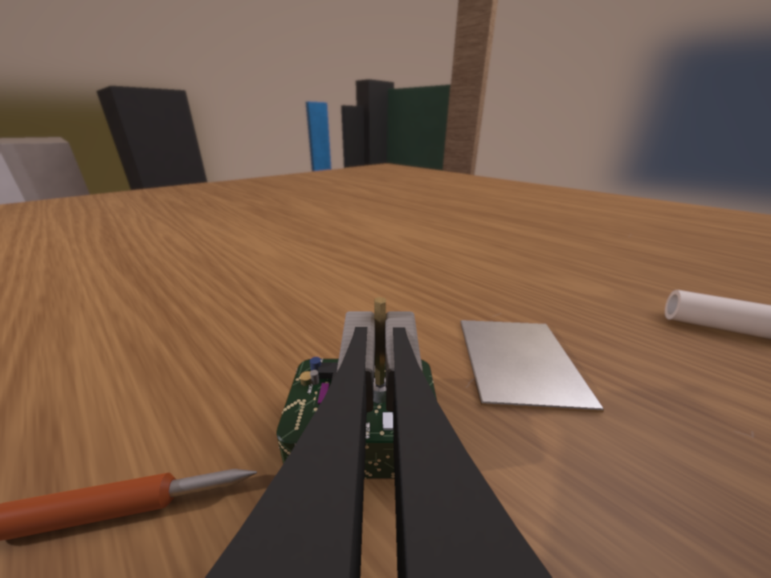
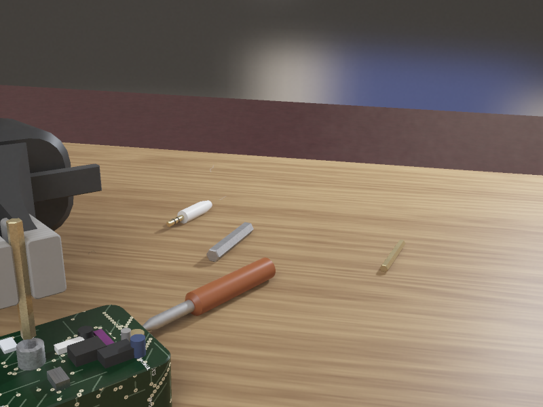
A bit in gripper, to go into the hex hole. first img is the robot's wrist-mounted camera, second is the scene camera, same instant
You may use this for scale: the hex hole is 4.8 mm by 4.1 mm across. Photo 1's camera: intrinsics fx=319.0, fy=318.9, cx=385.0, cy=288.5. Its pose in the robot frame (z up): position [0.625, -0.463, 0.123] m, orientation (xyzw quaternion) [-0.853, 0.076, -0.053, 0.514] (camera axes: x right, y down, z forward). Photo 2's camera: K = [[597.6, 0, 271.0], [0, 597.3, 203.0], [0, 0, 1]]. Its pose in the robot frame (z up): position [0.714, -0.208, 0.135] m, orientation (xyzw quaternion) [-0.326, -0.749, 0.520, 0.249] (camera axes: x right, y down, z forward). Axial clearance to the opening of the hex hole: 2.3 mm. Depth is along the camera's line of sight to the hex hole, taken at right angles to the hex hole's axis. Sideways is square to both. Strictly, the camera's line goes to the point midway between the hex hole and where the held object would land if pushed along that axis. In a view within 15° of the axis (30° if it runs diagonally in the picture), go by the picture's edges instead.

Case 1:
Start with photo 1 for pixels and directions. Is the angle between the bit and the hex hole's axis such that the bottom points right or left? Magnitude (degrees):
0.0°

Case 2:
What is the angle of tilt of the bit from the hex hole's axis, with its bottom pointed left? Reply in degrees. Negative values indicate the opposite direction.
0.0

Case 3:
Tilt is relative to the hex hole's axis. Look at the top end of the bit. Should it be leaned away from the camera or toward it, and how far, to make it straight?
Away from the camera, 1.9 degrees

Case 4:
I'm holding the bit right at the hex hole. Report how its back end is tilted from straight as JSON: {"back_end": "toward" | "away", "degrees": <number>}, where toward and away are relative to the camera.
{"back_end": "toward", "degrees": 1.9}

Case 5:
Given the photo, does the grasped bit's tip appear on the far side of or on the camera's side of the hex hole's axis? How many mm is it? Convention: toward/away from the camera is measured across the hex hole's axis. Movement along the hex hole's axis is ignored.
camera's side, 1.2 mm

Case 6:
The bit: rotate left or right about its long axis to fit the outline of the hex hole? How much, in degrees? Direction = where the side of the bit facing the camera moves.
Hard to tell from this view: probably between 9.0° left and 20.0° right. A closer look or another angle would help.
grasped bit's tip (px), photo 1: x=379, y=381
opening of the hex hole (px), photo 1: x=380, y=384
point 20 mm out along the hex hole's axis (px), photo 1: x=380, y=344
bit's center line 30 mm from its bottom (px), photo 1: x=380, y=320
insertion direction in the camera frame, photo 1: [-0.01, 0.88, 0.47]
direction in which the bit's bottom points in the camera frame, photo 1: [-0.01, 0.87, 0.50]
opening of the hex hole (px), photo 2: x=30, y=345
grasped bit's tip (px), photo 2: x=28, y=336
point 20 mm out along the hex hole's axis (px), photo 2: x=23, y=287
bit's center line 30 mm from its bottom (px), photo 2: x=17, y=247
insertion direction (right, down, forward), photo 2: [-0.03, 0.94, 0.34]
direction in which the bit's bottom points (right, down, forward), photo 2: [-0.02, 0.95, 0.31]
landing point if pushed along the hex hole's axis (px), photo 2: x=29, y=343
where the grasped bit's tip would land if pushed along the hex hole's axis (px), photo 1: x=379, y=386
